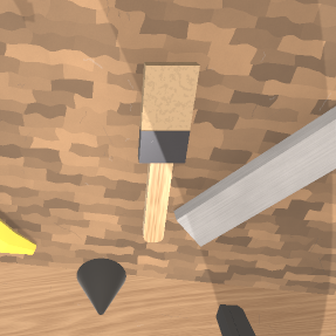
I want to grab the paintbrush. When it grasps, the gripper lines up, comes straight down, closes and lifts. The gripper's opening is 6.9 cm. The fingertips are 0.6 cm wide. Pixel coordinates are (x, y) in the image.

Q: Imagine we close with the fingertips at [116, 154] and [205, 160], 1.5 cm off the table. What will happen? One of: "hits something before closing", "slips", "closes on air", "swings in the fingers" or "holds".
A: closes on air
